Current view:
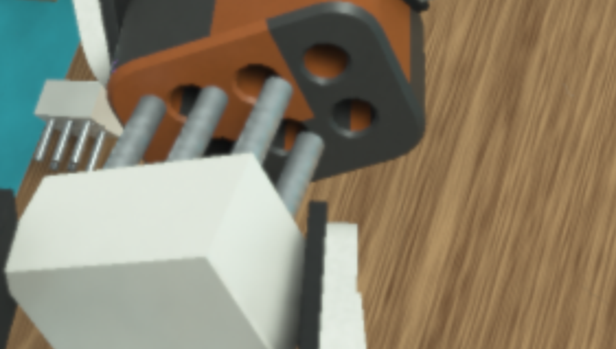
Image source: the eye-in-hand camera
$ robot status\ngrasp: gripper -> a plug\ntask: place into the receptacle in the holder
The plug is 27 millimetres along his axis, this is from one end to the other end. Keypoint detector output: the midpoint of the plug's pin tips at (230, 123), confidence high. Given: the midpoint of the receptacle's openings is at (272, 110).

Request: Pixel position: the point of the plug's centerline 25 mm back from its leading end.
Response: (145, 304)
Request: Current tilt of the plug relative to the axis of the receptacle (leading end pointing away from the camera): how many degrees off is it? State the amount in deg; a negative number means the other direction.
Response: -7.9
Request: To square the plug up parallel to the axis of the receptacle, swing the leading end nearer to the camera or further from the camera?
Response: further
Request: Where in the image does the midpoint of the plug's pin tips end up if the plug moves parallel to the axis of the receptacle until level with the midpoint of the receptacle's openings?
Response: (233, 108)
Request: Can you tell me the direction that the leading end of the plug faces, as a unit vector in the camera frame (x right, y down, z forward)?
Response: [0.27, -0.65, 0.71]
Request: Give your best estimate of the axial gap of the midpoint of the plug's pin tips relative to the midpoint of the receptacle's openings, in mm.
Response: 2.7 mm
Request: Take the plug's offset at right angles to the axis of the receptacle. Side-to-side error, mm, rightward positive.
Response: -4.3 mm
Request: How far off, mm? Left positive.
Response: 4.3 mm
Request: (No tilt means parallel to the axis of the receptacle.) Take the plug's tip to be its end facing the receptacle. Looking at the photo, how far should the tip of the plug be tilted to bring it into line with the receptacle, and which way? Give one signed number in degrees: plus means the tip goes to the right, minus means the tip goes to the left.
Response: -13.2°
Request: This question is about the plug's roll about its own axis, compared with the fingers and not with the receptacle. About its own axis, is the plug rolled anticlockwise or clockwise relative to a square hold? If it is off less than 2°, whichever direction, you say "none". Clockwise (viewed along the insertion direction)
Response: anticlockwise
